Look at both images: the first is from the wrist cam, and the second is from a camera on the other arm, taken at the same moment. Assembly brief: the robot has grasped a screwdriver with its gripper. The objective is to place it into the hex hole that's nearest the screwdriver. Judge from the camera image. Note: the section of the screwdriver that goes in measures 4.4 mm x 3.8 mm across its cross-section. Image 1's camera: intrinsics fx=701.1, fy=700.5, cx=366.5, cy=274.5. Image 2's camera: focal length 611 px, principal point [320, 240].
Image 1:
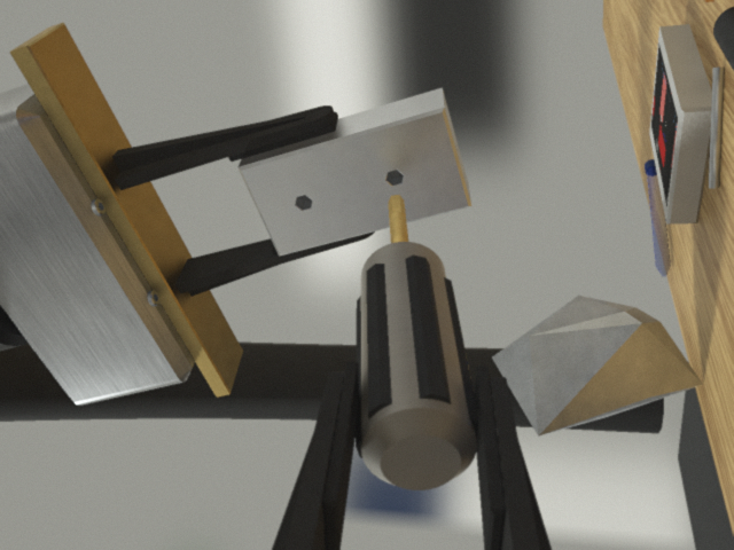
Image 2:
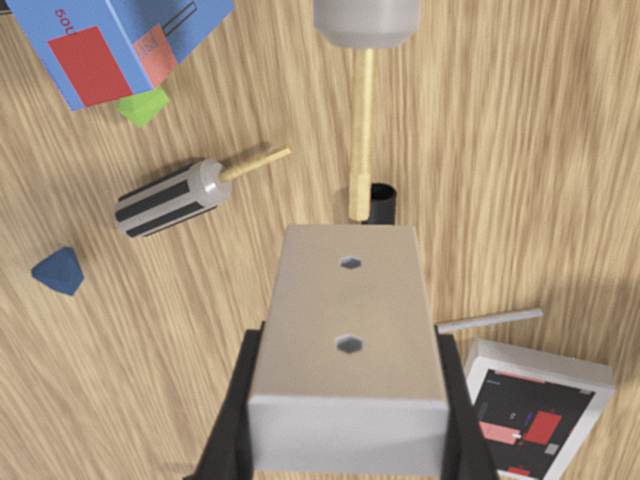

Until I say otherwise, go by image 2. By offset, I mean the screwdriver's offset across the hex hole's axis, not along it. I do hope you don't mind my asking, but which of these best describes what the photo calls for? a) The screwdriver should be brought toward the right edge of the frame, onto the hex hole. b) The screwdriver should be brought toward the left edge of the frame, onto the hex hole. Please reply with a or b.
b
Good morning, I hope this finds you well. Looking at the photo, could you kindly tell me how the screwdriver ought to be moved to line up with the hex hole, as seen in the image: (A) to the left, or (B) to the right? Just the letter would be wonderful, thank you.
A
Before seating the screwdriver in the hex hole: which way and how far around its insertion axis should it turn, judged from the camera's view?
counterclockwise 11.0°
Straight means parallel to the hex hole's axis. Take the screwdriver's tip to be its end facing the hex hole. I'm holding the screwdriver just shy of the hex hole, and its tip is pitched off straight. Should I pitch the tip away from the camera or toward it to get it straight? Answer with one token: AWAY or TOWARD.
AWAY
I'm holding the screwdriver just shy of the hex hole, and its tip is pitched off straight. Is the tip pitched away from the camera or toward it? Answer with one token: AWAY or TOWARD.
TOWARD
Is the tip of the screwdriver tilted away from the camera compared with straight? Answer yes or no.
no
